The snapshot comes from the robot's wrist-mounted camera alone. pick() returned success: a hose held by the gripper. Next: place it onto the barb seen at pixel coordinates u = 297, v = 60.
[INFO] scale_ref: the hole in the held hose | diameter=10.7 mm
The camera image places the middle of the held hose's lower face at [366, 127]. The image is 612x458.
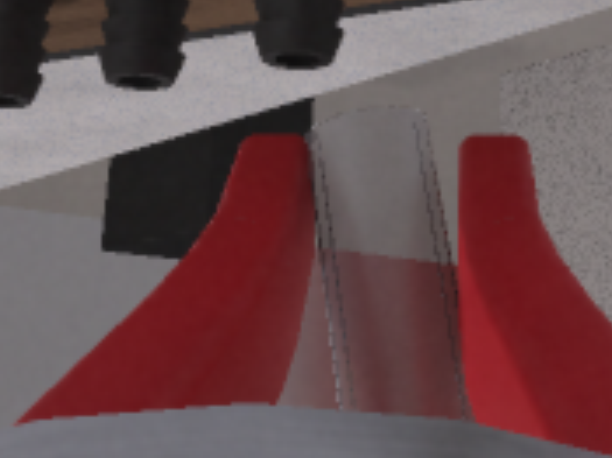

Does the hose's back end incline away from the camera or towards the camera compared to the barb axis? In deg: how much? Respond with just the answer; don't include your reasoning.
towards, 6 degrees
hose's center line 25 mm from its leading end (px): [402, 369]
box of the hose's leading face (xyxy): [305, 104, 426, 149]
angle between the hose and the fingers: 49 degrees
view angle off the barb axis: 74 degrees
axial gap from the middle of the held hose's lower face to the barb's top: 7.7 mm
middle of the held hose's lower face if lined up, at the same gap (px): [293, 129]
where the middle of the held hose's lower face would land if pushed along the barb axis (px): [367, 58]
